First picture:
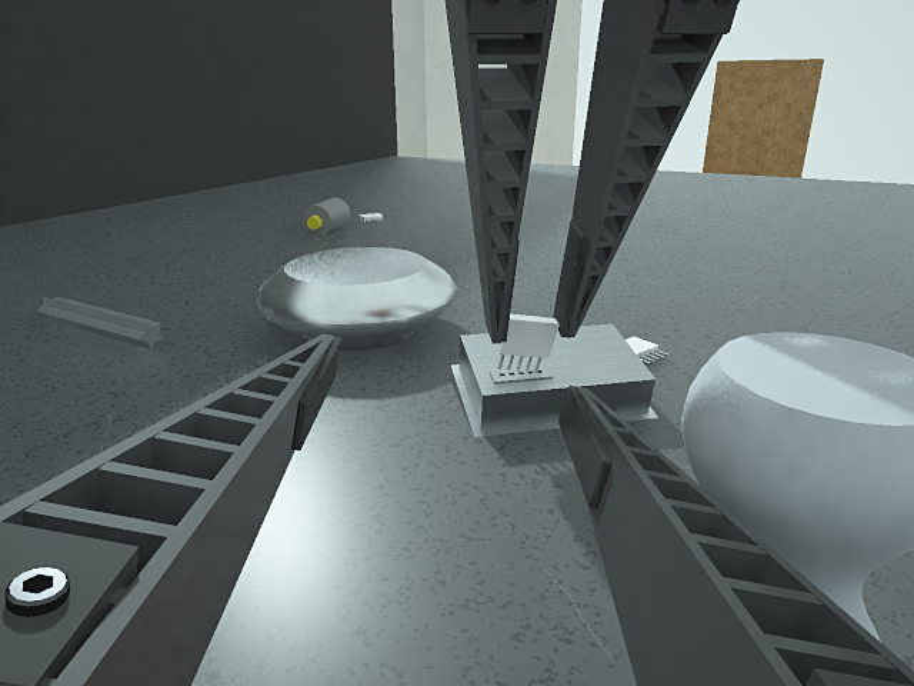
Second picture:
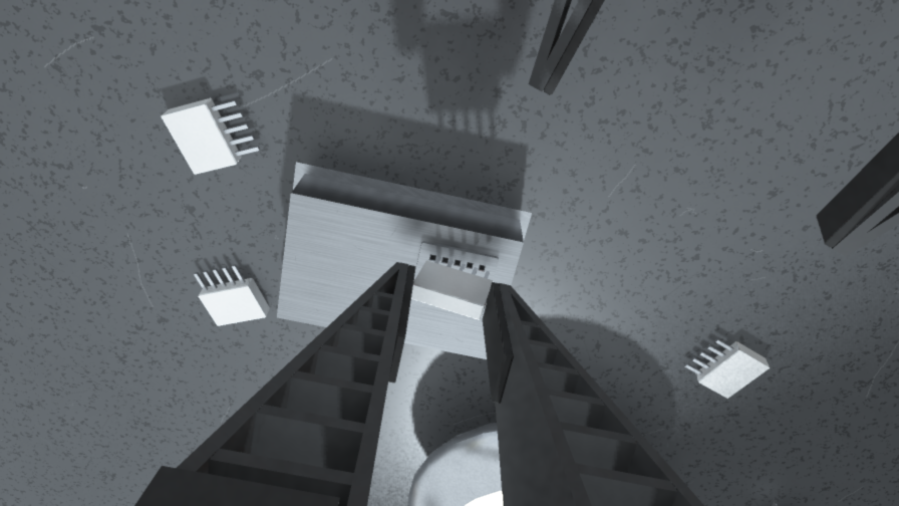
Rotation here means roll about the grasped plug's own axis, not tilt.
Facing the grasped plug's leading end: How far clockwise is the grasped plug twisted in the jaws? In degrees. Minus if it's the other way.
0
